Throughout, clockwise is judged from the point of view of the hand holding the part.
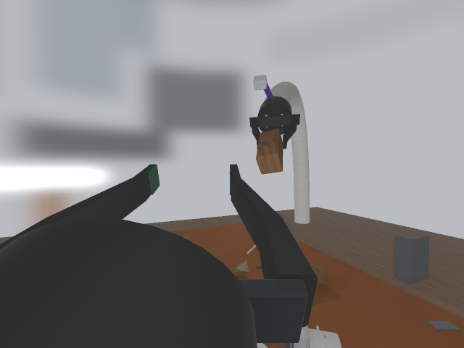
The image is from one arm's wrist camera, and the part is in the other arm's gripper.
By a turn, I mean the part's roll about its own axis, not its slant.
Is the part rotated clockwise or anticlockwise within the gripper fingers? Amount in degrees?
11 degrees clockwise
